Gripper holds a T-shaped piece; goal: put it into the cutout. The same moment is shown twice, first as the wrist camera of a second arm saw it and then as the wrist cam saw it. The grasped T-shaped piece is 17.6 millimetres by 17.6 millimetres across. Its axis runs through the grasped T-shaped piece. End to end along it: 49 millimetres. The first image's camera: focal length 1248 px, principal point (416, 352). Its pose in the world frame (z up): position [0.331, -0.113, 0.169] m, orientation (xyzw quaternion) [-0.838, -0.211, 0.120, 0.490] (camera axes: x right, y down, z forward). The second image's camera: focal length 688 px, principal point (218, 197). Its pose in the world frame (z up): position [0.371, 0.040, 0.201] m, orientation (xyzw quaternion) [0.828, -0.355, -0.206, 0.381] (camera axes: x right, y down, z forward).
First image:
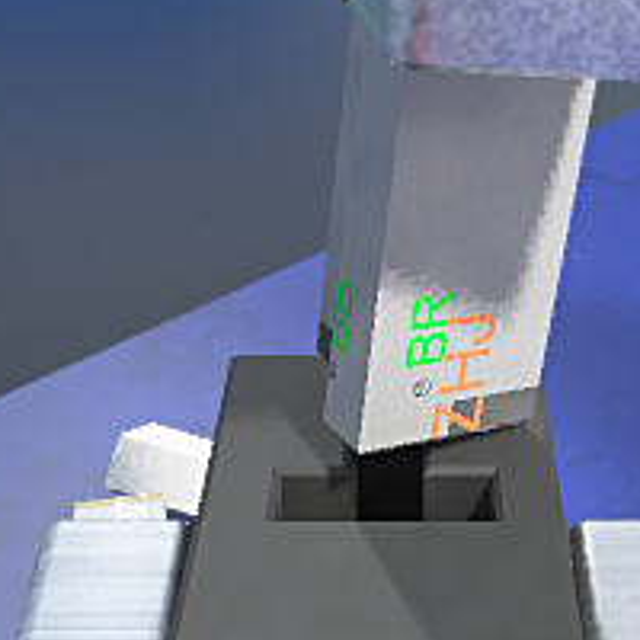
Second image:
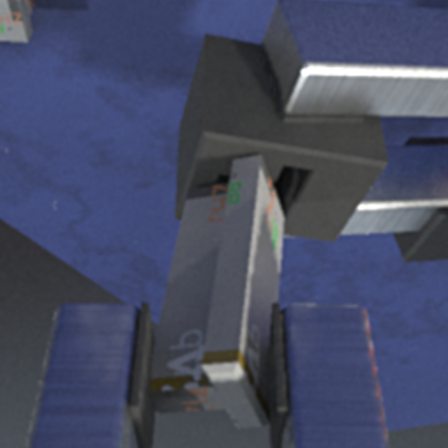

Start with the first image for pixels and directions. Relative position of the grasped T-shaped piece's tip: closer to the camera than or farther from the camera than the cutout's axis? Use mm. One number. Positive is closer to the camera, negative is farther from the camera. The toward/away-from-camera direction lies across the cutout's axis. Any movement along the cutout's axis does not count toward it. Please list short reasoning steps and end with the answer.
The first image: tip at (392, 397), cutout at (386, 448)
The second image: tip at (232, 191), cutout at (257, 191)
Let g be the gap along the axis, d the offset away from the first image's camera, and s the offset to the right in the first image
s ≈ 0.6 mm
In the first image it looks 4.5 mm out along the axis: 0.79 g + 0.61 d = 4.5
In the second image it looks -5.2 mm across the axis (right is positive): -0.96 d + 0.28 s = -5.2
Solving: g = 1.4 mm, d = 5.6 mm
Answer: -5.6
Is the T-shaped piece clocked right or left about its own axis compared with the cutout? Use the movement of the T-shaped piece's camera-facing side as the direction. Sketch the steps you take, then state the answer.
Across its tip, its midline runs from (314, 411) to (464, 384)
Matched to the cutout, that would run from (304, 387) to (480, 407)
So it's rolled about 32° right
Answer: right
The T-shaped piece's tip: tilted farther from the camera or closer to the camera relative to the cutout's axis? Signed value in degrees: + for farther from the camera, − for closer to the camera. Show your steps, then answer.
If it were straight, the T-shaped piece would be seen about 54° from end-on
It's seen about 63° from end-on
Its rear end leans 63 - 54 = 9° farther from the camera, so its tip points closer to the camera
Answer: -9
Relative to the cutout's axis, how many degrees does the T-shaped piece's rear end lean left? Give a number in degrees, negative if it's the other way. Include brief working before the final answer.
Tip at (392, 397)
20 mm back along its center line: (421, 181)
If it were straight, that would be at (389, 193)
The difference has a component of 32.6 px right
At about 12.38 px/mm, that's 32.6 / 12.38 = 2.6 mm
Its rear end leans asin(2.6 / 20) = 7° that way, so its tip points left
Answer: -7
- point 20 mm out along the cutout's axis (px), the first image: (383, 241)
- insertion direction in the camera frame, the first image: [0.00, 0.83, 0.55]
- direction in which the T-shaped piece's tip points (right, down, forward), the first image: [-0.13, 0.90, 0.42]
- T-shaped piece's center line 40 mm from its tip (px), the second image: (208, 353)
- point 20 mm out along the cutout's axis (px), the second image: (260, 272)
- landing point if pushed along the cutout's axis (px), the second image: (232, 185)
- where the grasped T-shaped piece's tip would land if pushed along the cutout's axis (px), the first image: (392, 409)
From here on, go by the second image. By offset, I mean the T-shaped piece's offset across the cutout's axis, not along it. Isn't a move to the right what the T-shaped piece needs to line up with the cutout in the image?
Yes
